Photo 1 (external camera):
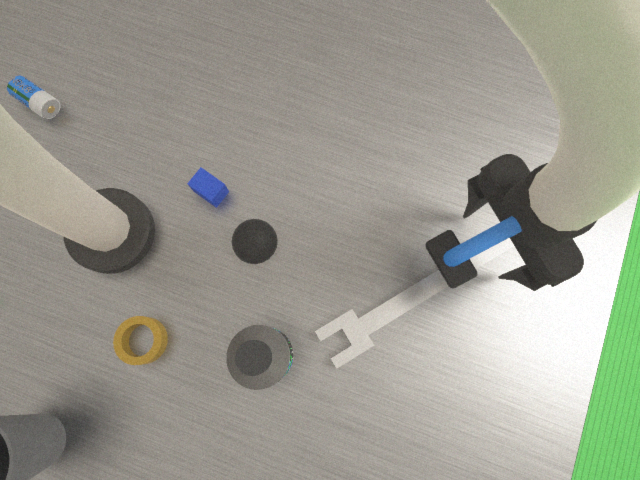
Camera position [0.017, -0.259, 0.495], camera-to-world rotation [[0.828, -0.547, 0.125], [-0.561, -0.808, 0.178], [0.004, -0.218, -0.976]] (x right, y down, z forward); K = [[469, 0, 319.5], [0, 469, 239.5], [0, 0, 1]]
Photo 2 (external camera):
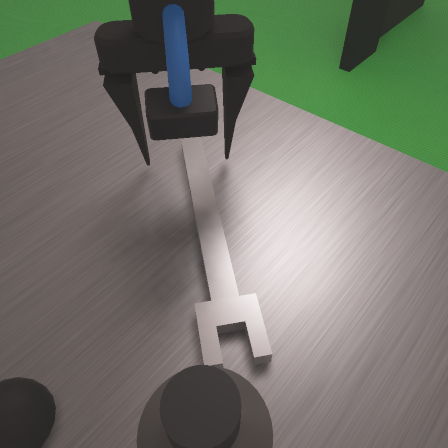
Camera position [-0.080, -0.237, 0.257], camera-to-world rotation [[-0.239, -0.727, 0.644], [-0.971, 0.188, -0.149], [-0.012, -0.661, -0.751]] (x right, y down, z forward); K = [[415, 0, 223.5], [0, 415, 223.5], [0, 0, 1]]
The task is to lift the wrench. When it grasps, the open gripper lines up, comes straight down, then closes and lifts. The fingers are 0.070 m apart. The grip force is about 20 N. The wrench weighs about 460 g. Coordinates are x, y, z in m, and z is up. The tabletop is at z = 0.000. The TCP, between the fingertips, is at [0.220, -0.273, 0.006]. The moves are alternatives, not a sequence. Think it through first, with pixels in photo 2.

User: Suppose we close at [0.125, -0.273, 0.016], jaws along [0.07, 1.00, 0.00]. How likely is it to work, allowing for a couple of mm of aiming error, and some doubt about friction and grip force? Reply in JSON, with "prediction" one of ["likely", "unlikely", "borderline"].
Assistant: Open fingertips: [164, 234] and [254, 222]
Their height above the table: 0.016 m
Way in: clear.
Between the pads: nothing. They close 0.004 m short of it.
Answer: {"prediction": "unlikely"}

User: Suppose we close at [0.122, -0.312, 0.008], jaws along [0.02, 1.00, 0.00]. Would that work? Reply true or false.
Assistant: Open fingertips: [215, 235] and [301, 220]
Their height above the table: 0.008 m
Way in: a finger hits the wrench at [216, 236].
Answer: false

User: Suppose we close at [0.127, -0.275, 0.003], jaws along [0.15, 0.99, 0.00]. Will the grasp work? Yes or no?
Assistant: Open fingertips: [168, 240] and [256, 233]
Their height above the table: 0.003 m
Way in: clear.
The fingers overlap it by 0.009 m from their tips.
Width at the pads: 0.020 m
Once gripped, the pads press on it about 5° from head-on.
Weight: about 460 g
Center of mass: [211, 236], 0.002 m horizontally from the middle of where it's gripped
The pads can hold that.
Answer: Yes

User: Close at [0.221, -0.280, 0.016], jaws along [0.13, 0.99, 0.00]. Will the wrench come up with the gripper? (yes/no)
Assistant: Open fingertips: [156, 153] and [232, 147]
Their height above the table: 0.016 m
Way in: clear.
Between the pads: nothing. They close 0.005 m short of it.
Answer: no

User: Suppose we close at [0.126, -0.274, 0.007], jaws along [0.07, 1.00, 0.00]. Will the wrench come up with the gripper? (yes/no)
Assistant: Open fingertips: [167, 241] and [255, 229]
Their height above the table: 0.007 m
Way in: clear.
The fingers overlap it by 0.005 m from their tips.
Width at the pads: 0.018 m
Once gripped, the pads press on it head-on.
Weight: about 460 g
Center of mass: [211, 236], 0.001 m horizontally from the middle of where it's gripped
The pads can hold that.
Answer: yes

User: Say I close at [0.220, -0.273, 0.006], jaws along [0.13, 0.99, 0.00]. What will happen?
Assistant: Open fingertips: [150, 163] and [225, 157]
Their height above the table: 0.006 m
Way in: clear.
The fingers overlap it by 0.005 m from their tips.
Width at the pads: 0.020 m
Once gripped, the pads press on it about 5° from head-on.
Weight: about 460 g
Center of mass: [211, 236], 0.094 m horizontally from the middle of where it's gripped
That's more twist than the pads can resist.
Answer: It swings in the fingers, since they grip too far from its center of mass.
